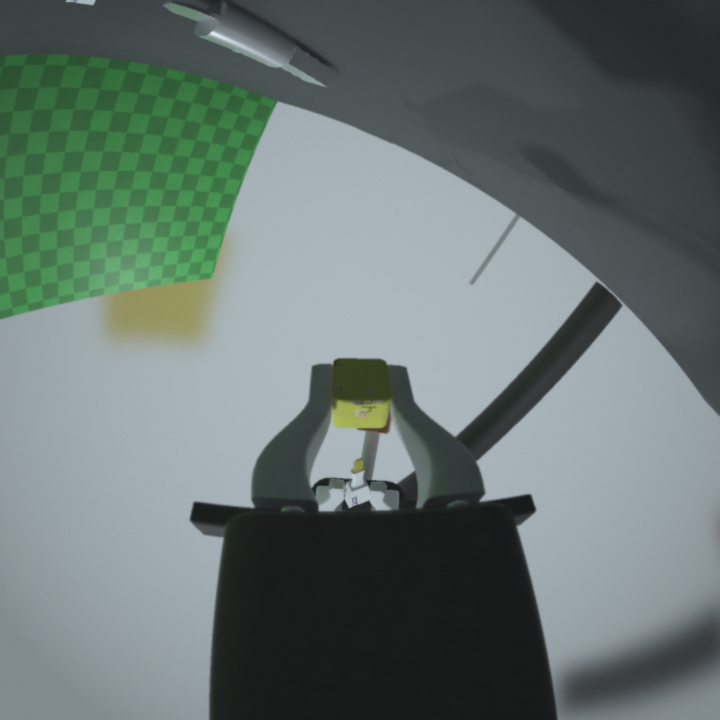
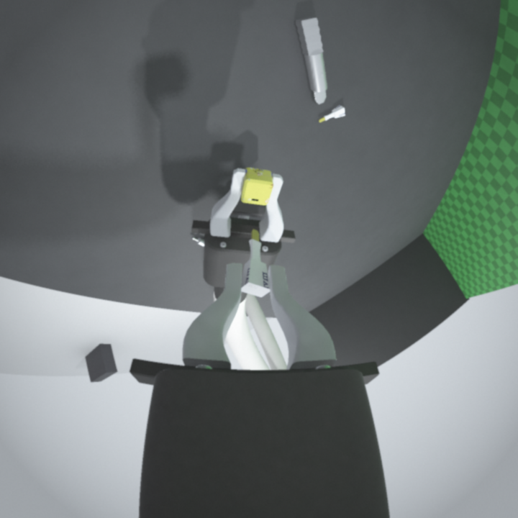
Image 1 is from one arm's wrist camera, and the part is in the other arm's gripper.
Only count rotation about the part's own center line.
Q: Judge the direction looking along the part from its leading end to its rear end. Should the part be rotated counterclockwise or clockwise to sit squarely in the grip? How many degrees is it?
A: Clockwise, 27°
